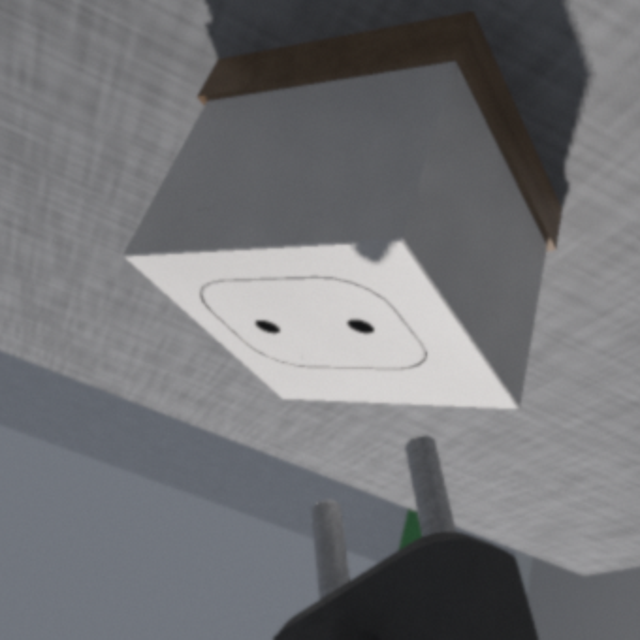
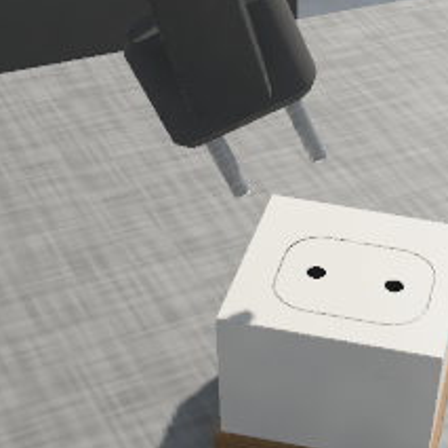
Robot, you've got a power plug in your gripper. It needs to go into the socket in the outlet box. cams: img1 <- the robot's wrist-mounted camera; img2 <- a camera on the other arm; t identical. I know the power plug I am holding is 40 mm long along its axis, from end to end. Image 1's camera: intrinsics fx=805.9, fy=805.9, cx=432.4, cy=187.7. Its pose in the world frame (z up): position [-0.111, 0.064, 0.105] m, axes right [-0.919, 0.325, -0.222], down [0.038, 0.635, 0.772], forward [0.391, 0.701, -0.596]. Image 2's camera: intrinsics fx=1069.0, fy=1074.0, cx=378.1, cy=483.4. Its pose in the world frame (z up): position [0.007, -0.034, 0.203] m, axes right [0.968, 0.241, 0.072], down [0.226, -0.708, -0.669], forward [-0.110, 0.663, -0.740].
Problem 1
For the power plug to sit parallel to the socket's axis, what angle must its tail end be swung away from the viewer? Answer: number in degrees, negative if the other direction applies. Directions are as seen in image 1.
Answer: 17
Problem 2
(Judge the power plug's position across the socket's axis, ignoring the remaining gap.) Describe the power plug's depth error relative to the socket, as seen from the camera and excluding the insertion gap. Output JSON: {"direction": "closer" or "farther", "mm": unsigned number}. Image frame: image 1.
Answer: {"direction": "closer", "mm": 10}
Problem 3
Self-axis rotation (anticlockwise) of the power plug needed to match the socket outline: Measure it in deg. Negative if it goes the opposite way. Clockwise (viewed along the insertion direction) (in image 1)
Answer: -19
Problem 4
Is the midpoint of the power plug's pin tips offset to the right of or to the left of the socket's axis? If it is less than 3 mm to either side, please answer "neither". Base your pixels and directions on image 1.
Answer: Right
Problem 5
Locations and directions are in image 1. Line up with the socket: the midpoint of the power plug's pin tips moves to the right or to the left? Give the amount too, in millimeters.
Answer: 16 mm left
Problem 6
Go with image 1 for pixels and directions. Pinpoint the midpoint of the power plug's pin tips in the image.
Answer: [371, 474]
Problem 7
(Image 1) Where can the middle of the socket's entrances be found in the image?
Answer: [312, 326]
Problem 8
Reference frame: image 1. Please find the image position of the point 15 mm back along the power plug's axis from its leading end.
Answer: [388, 579]
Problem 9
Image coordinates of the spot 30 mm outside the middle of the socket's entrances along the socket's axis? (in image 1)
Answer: [249, 503]
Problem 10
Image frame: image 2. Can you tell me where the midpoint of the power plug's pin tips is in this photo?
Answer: [281, 176]
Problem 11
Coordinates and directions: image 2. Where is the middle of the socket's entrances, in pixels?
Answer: [355, 279]
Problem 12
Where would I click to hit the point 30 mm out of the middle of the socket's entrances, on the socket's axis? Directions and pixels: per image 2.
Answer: [362, 166]
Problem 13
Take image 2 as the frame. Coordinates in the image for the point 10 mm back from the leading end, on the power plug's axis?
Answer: [261, 136]
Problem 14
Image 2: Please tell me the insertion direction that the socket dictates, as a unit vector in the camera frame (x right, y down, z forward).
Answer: [-0.07, 0.67, 0.74]
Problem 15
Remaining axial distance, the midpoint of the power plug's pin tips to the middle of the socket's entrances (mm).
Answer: 24 mm
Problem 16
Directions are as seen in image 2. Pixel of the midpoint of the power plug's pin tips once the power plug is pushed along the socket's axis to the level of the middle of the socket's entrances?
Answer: [280, 263]
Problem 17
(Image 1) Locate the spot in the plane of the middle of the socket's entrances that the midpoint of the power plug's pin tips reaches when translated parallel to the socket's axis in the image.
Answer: [410, 329]
